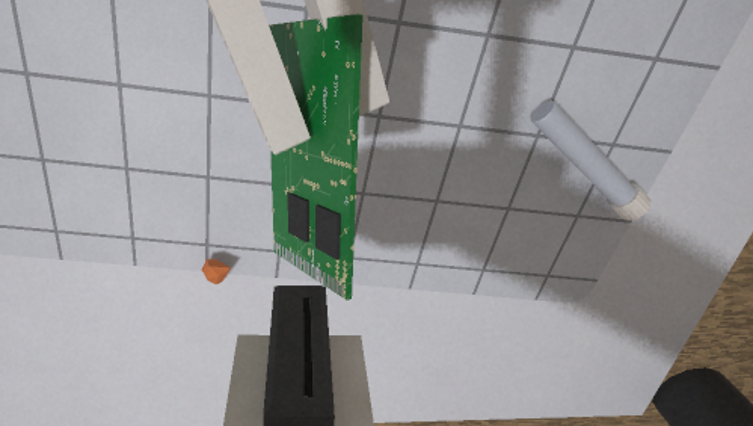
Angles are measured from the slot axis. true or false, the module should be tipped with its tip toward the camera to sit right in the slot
false

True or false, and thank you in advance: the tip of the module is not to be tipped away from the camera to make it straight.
False

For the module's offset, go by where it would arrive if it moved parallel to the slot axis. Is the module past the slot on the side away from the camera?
Yes

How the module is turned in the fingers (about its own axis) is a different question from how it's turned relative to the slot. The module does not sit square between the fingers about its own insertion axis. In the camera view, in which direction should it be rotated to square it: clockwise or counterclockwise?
Clockwise

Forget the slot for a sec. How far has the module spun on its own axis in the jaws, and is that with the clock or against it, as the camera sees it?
21.0 degrees against the clock

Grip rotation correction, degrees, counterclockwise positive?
-21.0°

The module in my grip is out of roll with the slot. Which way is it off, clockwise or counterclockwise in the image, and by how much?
Counterclockwise, by 31.1°.

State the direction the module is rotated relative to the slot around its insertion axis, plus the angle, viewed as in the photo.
counterclockwise, 31.1°

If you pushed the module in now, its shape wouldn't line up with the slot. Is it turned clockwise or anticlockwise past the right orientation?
It's turned anticlockwise past it.
